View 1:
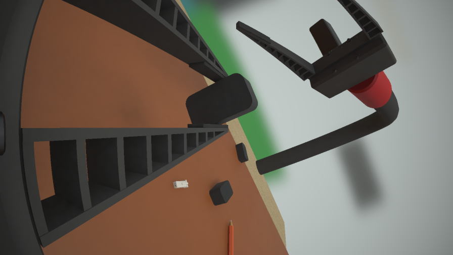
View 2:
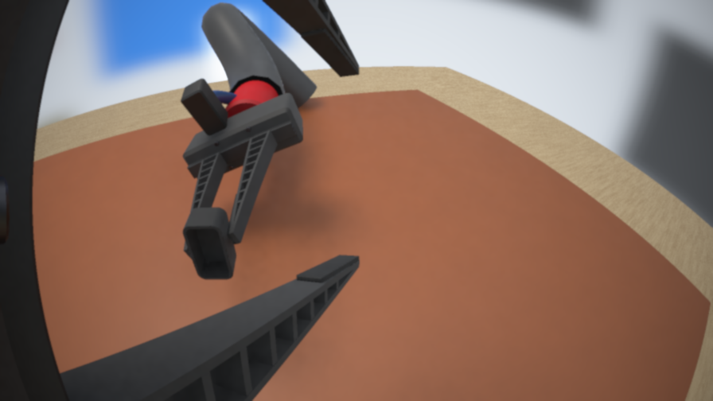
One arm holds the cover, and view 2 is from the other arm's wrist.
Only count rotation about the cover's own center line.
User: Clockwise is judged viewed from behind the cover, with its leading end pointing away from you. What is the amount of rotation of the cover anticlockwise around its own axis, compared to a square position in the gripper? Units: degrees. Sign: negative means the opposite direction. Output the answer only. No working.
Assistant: 21

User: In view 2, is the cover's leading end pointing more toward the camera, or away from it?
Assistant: toward

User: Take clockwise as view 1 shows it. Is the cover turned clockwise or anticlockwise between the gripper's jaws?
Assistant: anticlockwise

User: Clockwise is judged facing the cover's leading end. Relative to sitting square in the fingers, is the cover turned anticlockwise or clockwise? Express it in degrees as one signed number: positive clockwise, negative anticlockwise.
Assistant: 21
